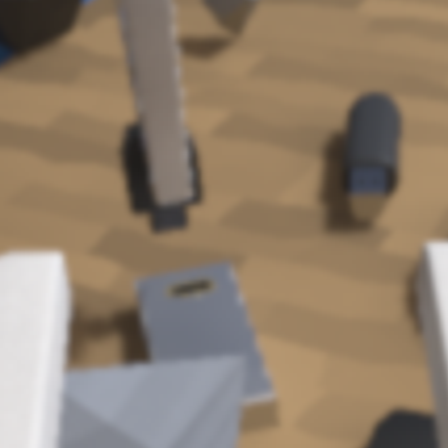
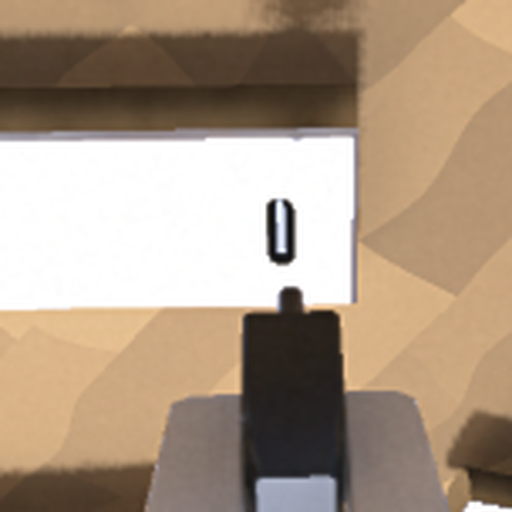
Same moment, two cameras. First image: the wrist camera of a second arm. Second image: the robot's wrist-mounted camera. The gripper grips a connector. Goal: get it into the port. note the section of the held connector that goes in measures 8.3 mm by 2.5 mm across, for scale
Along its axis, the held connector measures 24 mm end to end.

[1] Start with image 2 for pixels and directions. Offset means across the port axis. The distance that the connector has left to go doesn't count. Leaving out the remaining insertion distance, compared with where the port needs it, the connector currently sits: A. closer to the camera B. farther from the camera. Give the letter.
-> A
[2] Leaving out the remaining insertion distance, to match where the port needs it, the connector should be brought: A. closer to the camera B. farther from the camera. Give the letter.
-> B
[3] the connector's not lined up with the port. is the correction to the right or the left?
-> to the left
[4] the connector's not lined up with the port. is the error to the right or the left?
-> to the right
